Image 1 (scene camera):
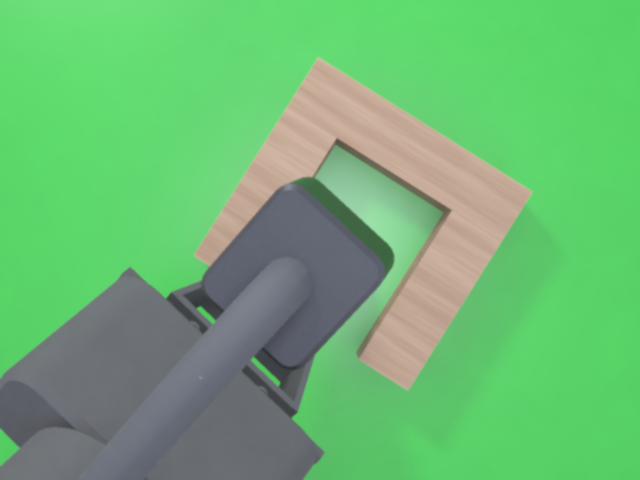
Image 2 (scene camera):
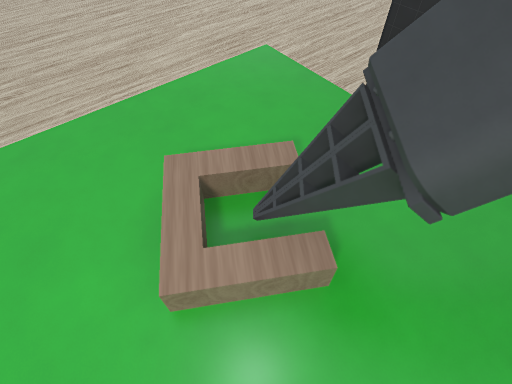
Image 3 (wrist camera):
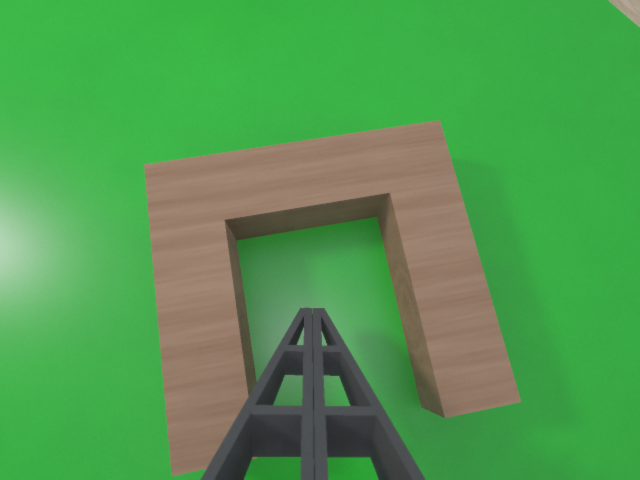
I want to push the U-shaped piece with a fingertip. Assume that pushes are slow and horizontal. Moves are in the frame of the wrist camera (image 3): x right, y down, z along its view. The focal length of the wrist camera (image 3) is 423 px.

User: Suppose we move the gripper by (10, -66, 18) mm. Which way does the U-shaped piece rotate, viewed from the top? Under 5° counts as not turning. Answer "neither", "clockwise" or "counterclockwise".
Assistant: neither

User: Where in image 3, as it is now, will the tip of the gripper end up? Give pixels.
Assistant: (338, 141)

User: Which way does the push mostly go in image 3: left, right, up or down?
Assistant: up

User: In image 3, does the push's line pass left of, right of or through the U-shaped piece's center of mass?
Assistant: Through it

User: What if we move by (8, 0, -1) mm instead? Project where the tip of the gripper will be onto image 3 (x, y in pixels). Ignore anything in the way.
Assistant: (334, 313)
